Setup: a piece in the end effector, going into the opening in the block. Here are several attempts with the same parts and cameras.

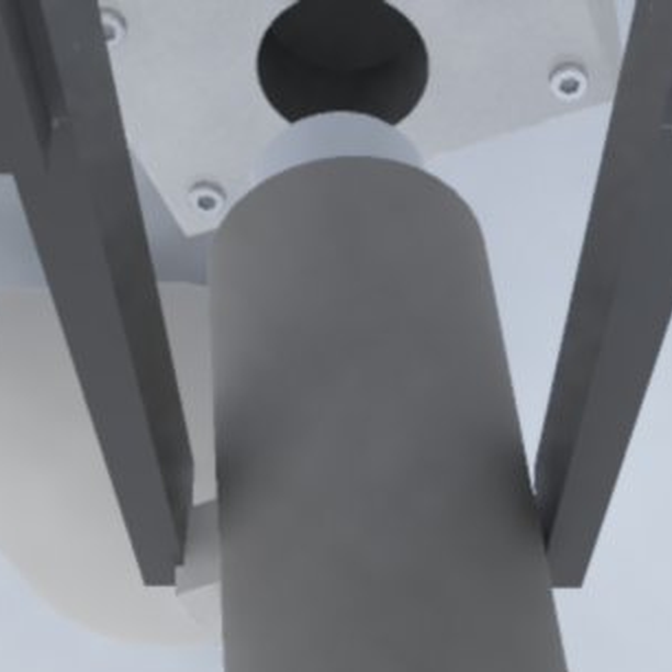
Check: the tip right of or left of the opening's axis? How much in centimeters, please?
0.03 cm left
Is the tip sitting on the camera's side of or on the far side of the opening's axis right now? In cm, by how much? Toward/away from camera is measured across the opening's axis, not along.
0.20 cm to the far side
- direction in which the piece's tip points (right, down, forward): [-0.10, -0.78, 0.61]

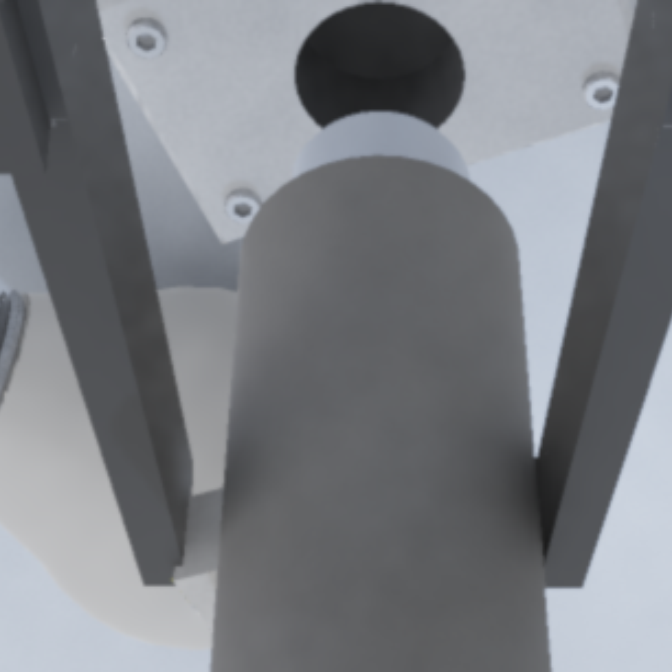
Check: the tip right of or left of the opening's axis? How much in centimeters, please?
0.00 cm
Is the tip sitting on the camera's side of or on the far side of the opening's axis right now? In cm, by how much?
0.00 cm
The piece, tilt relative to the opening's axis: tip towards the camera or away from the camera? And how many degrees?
0°
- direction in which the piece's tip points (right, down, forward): [-0.01, -0.79, 0.62]

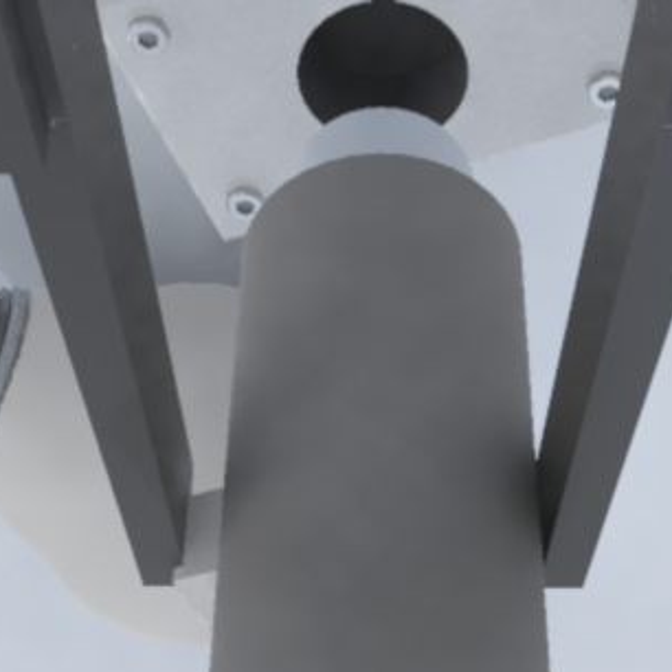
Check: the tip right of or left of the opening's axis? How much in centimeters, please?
0.00 cm
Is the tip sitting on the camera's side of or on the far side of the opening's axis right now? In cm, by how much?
0.00 cm
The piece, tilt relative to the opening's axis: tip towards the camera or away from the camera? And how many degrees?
0°
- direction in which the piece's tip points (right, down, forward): [0.00, -0.79, 0.61]

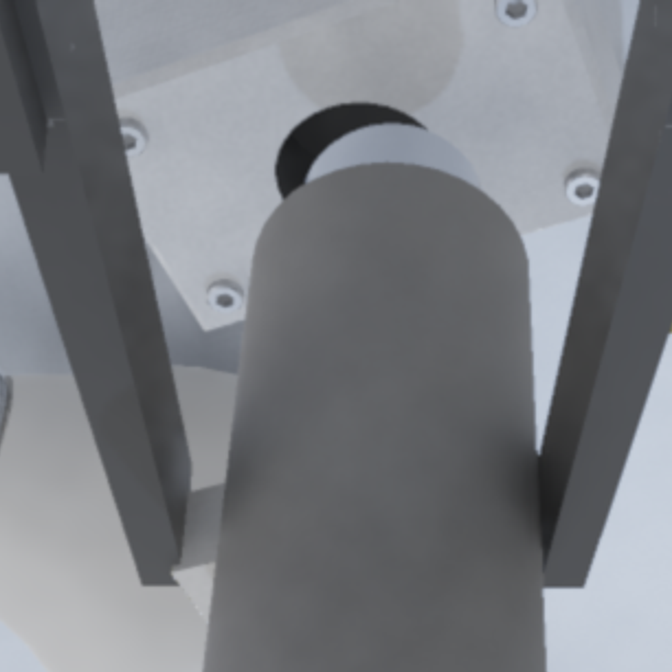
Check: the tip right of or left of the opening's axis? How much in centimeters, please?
0.35 cm right
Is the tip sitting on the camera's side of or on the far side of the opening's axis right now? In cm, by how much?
0.48 cm to the camera's side
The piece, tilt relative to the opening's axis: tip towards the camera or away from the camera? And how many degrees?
2° away
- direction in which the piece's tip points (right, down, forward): [0.02, -0.76, 0.65]

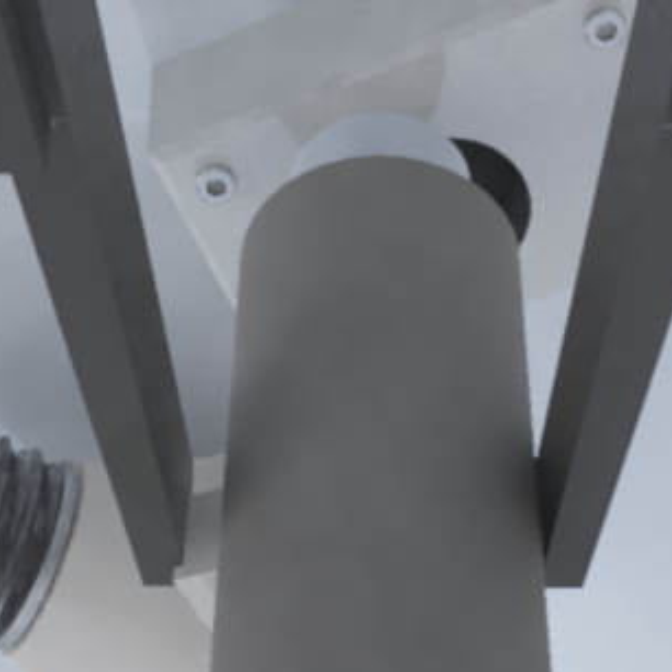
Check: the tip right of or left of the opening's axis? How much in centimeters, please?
0.65 cm left
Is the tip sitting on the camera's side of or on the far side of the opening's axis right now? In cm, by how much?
0.96 cm to the camera's side
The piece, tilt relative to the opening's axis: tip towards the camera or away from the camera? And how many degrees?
8° towards
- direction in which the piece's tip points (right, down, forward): [-0.01, -0.79, 0.62]

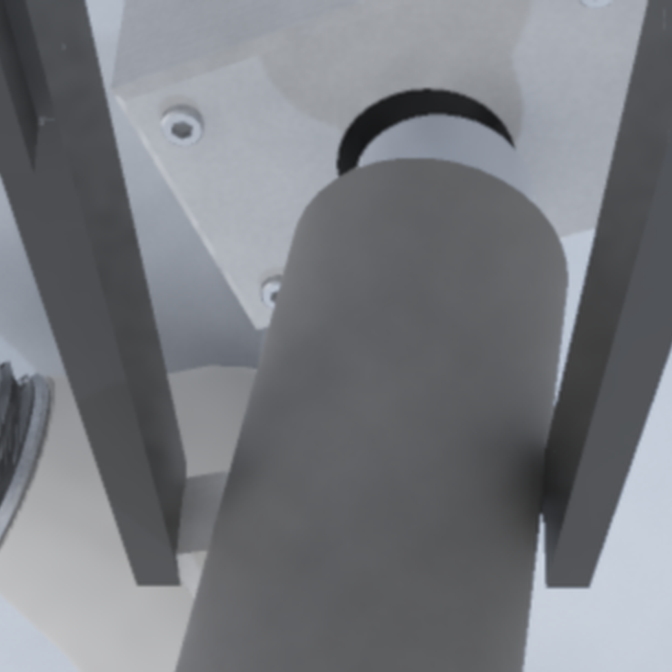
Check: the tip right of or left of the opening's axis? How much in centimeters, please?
0.19 cm right
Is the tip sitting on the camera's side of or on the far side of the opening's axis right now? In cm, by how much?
0.01 cm to the far side
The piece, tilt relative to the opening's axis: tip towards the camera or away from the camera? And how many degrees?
1° away
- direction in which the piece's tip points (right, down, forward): [0.14, -0.78, 0.61]
